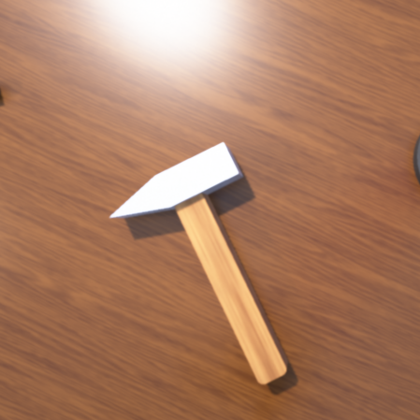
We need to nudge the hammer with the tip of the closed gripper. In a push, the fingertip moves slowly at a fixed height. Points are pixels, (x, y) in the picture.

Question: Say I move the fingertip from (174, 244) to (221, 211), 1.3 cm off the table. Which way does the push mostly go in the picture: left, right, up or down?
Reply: right

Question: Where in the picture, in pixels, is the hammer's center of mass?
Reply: (191, 192)

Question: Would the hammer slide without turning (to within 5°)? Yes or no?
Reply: No
